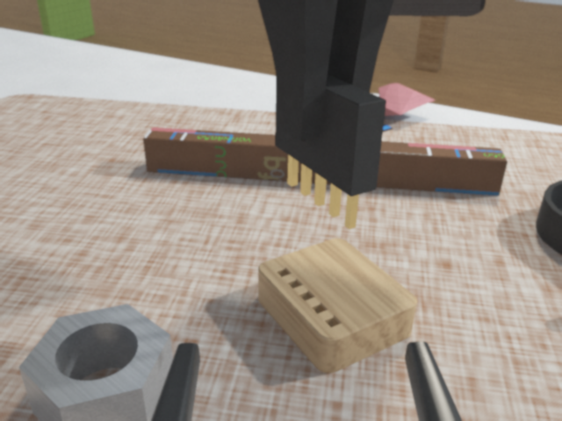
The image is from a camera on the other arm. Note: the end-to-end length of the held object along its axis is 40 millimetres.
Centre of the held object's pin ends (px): [319, 204]
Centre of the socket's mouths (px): [306, 295]
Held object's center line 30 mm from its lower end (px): [324, 113]
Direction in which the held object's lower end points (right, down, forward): [-0.02, 0.87, 0.49]
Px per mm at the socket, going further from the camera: 1.8
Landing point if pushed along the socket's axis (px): [313, 303]
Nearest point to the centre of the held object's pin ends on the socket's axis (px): [311, 197]
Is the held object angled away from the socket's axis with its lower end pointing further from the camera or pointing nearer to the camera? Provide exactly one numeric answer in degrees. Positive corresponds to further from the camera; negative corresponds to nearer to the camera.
-1.4
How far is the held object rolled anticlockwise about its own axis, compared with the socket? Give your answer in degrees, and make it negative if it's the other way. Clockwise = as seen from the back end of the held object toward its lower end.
0.0
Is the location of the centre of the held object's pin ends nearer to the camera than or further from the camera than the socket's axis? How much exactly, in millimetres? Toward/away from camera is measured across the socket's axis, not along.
Nearer, 4.2 mm
